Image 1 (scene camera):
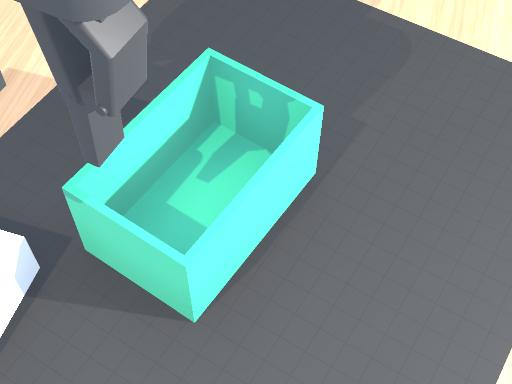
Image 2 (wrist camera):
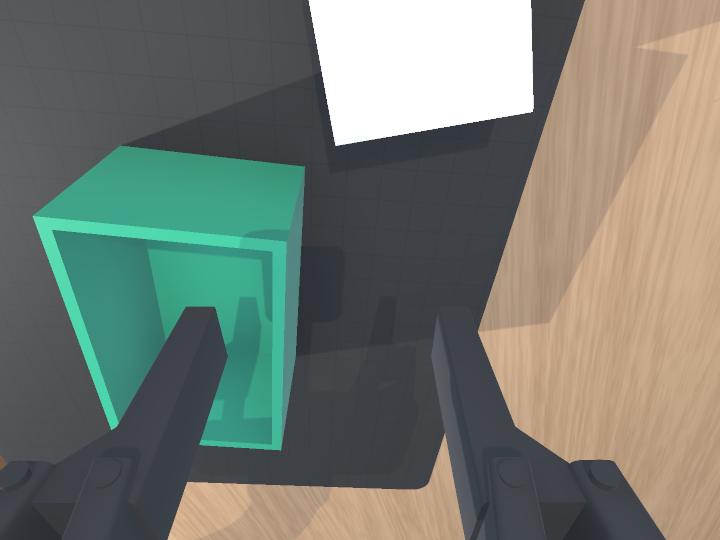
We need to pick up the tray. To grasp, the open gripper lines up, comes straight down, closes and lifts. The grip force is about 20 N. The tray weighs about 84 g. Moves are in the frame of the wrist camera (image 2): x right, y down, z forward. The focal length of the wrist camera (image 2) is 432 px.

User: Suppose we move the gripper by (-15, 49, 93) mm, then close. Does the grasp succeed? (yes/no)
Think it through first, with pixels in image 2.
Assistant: Open fingertips: (251, 408) and (369, 407)
Their height above the table: 33 mm
Way in: a finger hits the tray at (239, 441).
Answer: no

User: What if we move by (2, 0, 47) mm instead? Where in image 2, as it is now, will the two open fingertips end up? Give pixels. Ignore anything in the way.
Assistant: (266, 314) and (417, 314)

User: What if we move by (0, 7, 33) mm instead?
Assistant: (252, 339) and (418, 339)

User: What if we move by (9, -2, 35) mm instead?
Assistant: (280, 313) and (442, 313)

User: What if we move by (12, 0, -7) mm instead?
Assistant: (262, 337) and (489, 337)

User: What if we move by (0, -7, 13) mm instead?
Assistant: (235, 302) and (427, 302)

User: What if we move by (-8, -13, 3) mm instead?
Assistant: (196, 285) and (404, 285)

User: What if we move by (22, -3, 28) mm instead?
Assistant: (317, 310) and (488, 310)
